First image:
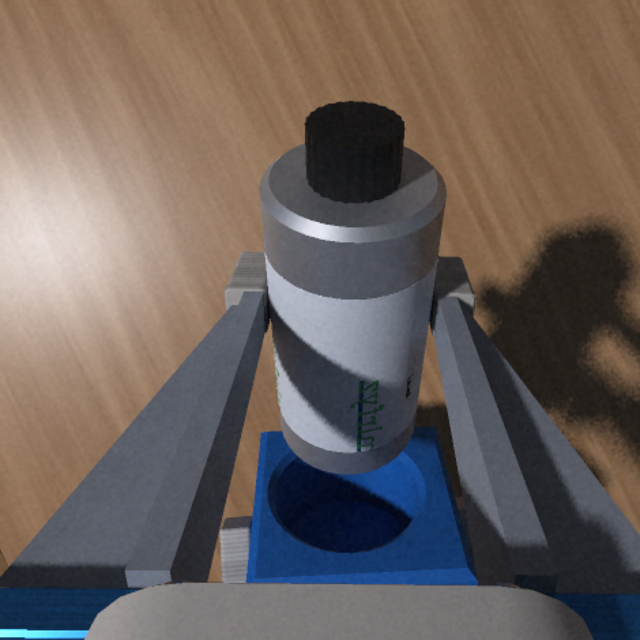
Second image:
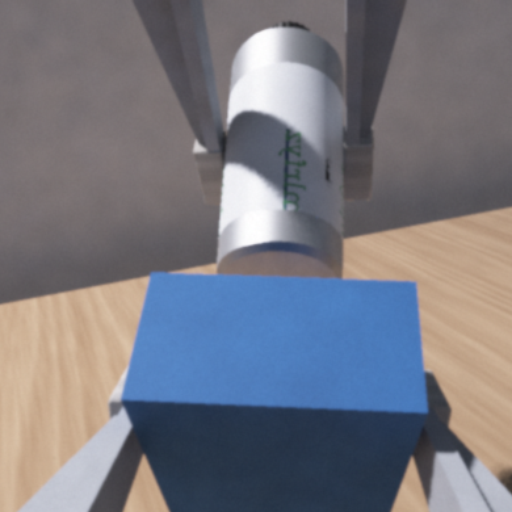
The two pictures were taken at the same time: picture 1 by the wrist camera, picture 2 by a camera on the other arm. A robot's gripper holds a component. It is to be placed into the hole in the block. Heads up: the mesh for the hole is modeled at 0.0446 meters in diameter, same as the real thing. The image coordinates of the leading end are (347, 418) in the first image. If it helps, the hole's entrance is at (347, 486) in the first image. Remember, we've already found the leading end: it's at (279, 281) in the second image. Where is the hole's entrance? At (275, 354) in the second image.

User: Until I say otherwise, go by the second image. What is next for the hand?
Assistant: Swing the component's back end 2° right and 15° away from the camera, pivoting on its leading end. Then push it straight in.
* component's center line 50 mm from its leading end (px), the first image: (350, 290)
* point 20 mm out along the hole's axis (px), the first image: (348, 436)
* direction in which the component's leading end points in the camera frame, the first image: [-0.04, 0.76, 0.65]
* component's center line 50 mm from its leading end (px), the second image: (284, 146)
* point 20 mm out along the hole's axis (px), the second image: (279, 300)
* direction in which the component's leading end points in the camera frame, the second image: [-0.03, 0.95, -0.31]
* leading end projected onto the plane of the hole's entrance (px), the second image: (273, 352)
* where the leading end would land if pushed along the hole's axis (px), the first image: (346, 488)
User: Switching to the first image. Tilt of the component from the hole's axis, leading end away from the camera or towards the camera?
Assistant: away
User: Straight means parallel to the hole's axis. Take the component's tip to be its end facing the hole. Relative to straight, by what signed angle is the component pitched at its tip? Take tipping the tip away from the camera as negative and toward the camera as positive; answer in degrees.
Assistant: -15°
